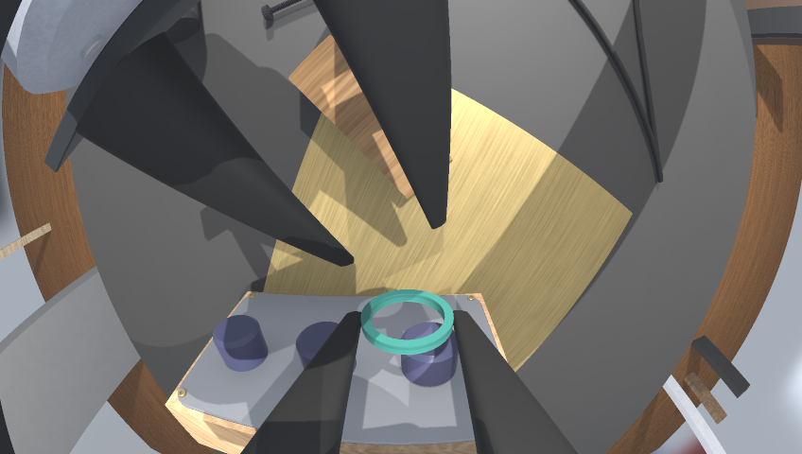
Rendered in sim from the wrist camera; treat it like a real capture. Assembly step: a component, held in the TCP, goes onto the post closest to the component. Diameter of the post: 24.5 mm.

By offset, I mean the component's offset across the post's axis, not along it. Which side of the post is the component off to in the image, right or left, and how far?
Left, 9.1 mm

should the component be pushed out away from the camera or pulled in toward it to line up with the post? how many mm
pushed out away from the camera, 4.3 mm

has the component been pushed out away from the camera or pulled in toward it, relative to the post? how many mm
pulled in toward the camera, 4.3 mm

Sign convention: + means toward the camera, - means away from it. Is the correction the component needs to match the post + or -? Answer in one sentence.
The correction is -.
